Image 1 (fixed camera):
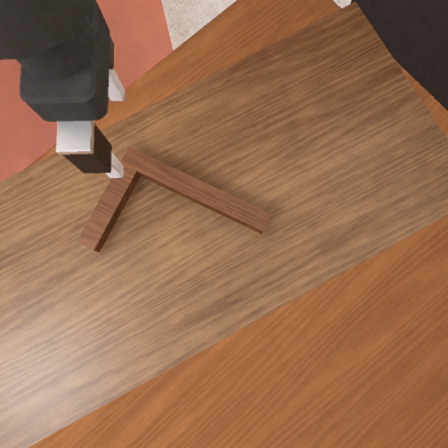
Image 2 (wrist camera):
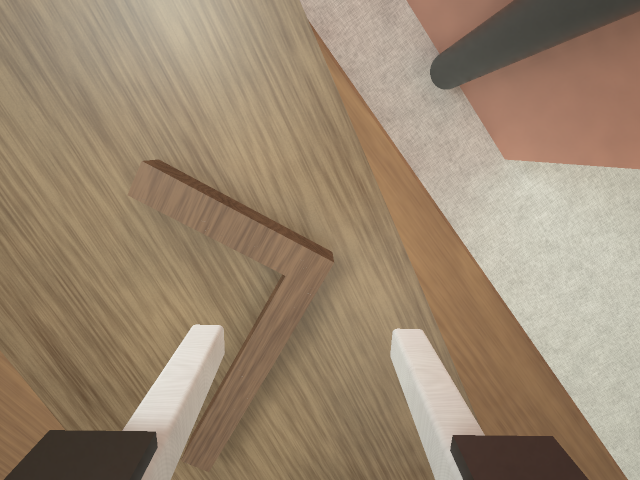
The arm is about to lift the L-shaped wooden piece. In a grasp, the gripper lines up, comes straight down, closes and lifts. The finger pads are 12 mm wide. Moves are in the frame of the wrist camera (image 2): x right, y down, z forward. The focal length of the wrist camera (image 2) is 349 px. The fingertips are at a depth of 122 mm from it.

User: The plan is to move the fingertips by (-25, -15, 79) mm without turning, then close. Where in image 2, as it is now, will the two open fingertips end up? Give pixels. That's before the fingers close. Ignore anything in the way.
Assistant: (219, 274) and (320, 276)

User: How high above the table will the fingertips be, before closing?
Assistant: 7 mm

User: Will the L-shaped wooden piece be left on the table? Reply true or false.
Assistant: true

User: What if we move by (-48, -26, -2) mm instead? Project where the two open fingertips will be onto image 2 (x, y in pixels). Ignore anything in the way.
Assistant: (83, 264) and (253, 268)
